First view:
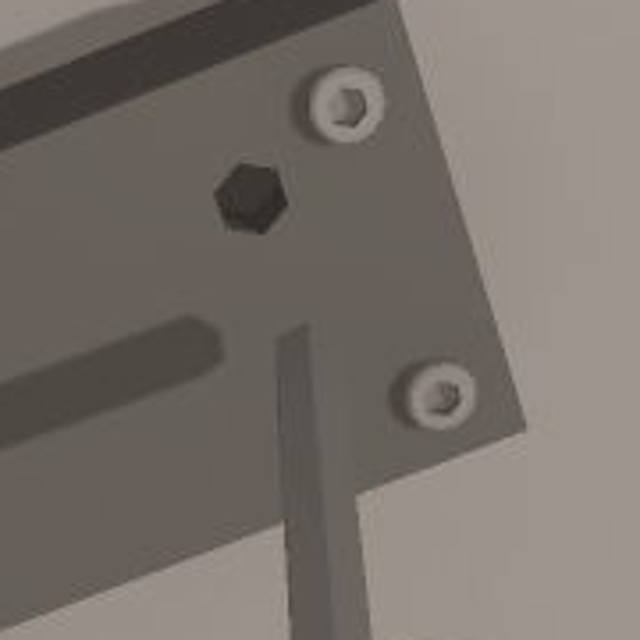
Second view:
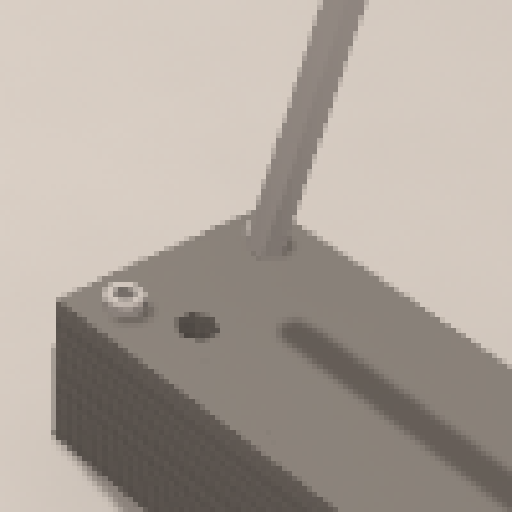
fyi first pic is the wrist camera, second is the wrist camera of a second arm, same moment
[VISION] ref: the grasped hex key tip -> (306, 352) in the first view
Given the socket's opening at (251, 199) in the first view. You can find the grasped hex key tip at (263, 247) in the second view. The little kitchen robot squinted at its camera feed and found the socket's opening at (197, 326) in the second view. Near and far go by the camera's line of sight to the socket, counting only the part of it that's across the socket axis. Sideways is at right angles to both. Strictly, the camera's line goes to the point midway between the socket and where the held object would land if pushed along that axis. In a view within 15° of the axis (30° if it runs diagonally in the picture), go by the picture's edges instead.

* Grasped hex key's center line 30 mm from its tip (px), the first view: (326, 590)
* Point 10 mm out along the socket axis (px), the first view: (270, 237)
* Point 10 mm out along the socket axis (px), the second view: (203, 254)
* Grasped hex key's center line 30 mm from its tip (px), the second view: (334, 30)
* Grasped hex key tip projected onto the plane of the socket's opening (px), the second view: (258, 298)
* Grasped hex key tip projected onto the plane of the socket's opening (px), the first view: (292, 320)
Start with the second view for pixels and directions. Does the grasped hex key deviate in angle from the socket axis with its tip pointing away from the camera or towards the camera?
Away
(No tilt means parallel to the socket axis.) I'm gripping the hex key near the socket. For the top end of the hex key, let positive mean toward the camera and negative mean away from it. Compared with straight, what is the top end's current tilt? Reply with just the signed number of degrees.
2
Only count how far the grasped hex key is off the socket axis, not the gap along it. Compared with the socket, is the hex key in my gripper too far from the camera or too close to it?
It's too far from the camera.
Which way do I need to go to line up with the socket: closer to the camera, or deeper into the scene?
Closer to the camera.
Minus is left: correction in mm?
-7 mm
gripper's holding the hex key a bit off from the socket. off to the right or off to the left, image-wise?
to the right
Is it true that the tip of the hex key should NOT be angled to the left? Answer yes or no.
yes
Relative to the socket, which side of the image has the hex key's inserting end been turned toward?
Left
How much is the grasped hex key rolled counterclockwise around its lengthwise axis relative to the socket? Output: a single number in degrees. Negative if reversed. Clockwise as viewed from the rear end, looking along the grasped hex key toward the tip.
-20
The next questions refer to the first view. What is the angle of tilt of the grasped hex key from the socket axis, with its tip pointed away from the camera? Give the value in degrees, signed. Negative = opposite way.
-5
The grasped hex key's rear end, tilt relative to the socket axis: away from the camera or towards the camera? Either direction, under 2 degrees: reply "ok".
Away
